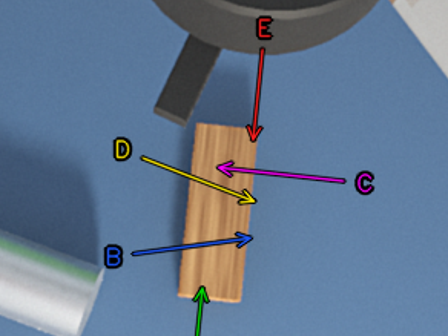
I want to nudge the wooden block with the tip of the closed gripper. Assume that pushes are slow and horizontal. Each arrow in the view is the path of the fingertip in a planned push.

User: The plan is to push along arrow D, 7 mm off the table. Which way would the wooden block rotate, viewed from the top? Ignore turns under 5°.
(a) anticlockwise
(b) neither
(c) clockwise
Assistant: c
